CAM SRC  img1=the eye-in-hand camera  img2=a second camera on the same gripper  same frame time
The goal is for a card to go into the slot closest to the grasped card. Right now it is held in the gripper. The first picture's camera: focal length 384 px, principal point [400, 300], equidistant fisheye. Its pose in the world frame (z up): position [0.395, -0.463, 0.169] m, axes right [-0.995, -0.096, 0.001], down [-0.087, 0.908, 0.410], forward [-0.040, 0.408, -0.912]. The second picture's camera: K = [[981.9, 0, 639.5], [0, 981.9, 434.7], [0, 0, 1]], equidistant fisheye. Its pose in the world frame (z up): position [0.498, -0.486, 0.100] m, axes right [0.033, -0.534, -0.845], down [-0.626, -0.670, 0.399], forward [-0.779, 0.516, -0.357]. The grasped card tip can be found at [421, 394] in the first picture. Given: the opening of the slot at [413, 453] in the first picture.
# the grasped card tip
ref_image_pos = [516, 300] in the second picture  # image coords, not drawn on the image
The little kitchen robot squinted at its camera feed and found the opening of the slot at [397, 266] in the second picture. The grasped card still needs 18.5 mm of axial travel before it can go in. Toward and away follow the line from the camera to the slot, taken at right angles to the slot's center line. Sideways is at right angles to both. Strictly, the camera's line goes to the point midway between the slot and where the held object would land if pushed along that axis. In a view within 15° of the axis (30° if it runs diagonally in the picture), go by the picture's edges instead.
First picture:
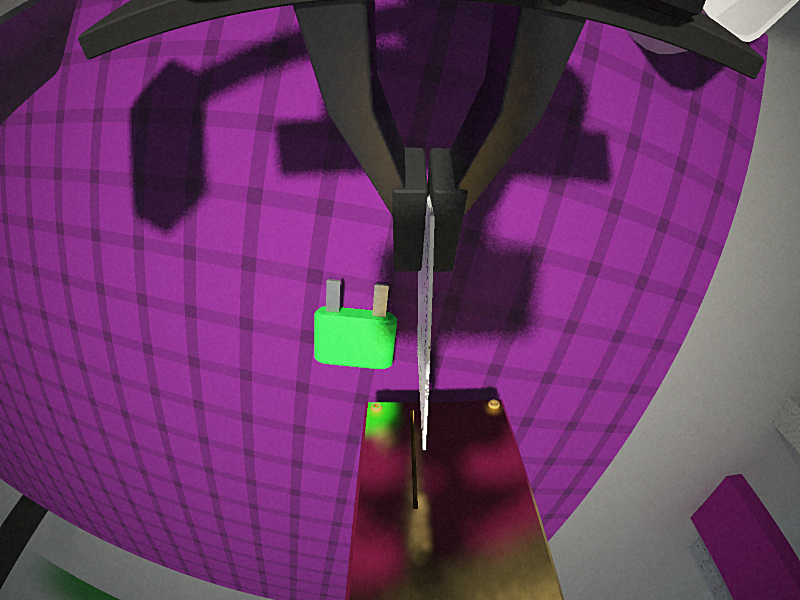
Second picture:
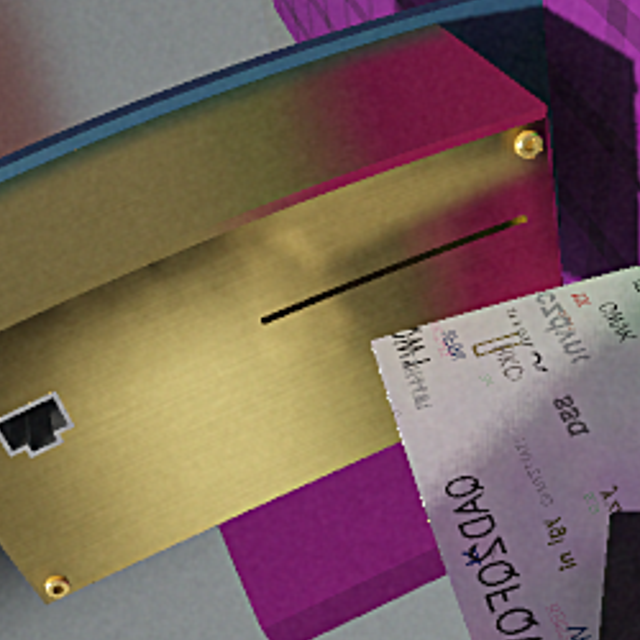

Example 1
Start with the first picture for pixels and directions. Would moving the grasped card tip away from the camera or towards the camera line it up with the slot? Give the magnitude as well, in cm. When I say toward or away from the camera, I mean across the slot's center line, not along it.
1.55 cm towards
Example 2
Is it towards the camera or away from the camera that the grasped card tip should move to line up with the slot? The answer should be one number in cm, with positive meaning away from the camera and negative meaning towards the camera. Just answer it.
-1.55
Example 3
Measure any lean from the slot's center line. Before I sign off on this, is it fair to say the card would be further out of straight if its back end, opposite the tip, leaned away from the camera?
No
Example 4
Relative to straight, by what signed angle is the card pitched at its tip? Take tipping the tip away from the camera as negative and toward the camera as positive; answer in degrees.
-9.8°
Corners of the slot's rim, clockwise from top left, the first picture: [410, 411], [413, 411], [418, 507], [413, 507]
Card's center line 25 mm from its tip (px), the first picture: [422, 348]
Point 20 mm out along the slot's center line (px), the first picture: [414, 417]
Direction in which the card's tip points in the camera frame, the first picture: [0.02, 0.83, 0.56]
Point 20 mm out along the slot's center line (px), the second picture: [439, 322]
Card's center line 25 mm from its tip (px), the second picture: [561, 386]
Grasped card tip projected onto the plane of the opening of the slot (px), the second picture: [473, 251]
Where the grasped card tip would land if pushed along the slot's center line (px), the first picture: [420, 428]
